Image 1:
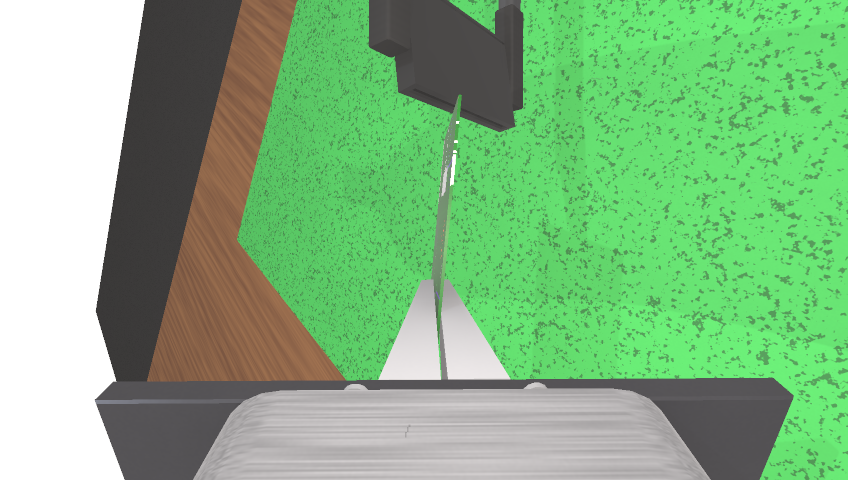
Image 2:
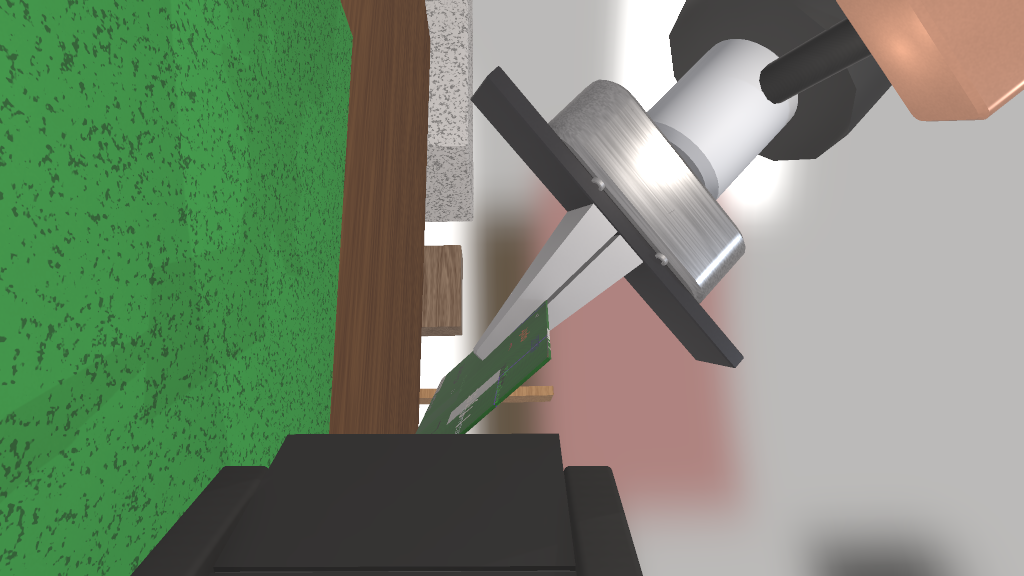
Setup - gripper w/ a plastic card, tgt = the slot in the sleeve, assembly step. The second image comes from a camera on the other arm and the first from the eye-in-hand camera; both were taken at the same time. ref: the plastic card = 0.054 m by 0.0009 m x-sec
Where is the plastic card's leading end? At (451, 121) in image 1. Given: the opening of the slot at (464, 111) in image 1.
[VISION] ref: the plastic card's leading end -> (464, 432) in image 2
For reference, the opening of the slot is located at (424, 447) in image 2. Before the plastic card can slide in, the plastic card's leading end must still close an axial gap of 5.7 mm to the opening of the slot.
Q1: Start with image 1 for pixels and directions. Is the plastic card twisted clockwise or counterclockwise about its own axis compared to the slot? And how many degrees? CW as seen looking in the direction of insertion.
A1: clockwise, 43°
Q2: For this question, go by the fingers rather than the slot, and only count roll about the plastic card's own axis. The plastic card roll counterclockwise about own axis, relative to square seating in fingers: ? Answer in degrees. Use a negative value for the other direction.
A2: -1
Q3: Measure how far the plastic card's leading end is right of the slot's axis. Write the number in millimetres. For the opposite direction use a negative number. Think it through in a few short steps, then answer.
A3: Tip at (451, 121), slot at (464, 111)
Gap along the axis ≈ 5.7 mm
Pushed straight in, it lands at (449, 105)
Its miss has a component of 14.3 px left
Scale that way ≈ 2.84 px/mm
Offset = 14.3 / 2.84 = 5.0 mm
Answer: -5.0
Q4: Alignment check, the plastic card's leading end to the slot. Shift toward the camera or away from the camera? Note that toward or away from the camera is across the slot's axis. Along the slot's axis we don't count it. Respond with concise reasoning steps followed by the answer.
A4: Image 1: tip at (451, 121), slot at (464, 111)
Image 2: tip at (464, 432), slot at (424, 447)
Let g be the gap along the axis, d the offset away from image 1's camera, and s the offset to the right in image 1
s ≈ -5.0 mm
In image 1 it looks 2.5 mm out along the axis: 0.92 g + 0.38 d + 0.01 s = 2.5
In image 2 it looks 5.0 mm out along the axis: 0.63 g - 0.57 d + 0.52 s = 5.0
Solving: g = 5.7 mm, d = -7.1 mm
Answer: away
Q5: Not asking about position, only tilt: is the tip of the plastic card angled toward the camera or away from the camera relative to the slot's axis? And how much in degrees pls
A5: toward, 5°
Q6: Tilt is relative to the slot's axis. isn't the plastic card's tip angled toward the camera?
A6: yes
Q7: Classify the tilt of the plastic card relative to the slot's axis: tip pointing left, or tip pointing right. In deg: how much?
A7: right, 12°
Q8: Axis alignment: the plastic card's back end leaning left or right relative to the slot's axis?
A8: left
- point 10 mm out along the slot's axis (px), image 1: (467, 138)
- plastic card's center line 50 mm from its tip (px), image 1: (437, 265)
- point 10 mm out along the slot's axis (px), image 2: (430, 420)
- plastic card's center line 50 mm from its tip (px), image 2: (484, 364)
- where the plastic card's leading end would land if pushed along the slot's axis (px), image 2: (462, 447)
